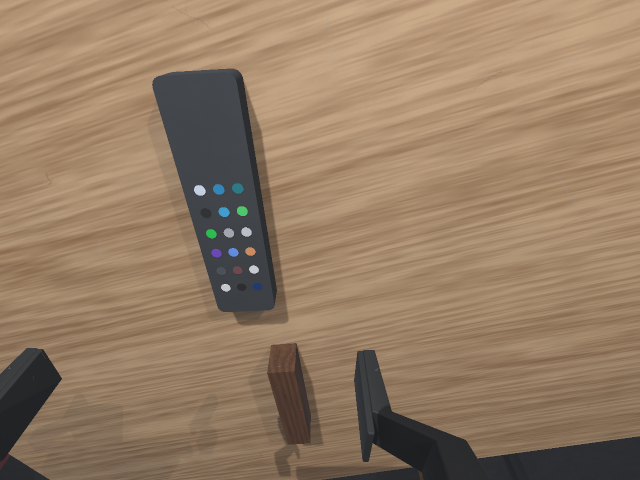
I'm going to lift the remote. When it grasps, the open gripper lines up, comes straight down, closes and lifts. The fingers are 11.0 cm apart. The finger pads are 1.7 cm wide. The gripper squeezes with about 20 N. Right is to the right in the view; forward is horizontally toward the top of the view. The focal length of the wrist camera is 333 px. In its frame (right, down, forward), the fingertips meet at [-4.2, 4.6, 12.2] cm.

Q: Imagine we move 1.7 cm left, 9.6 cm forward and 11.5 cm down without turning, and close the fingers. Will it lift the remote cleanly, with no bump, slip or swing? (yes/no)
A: no
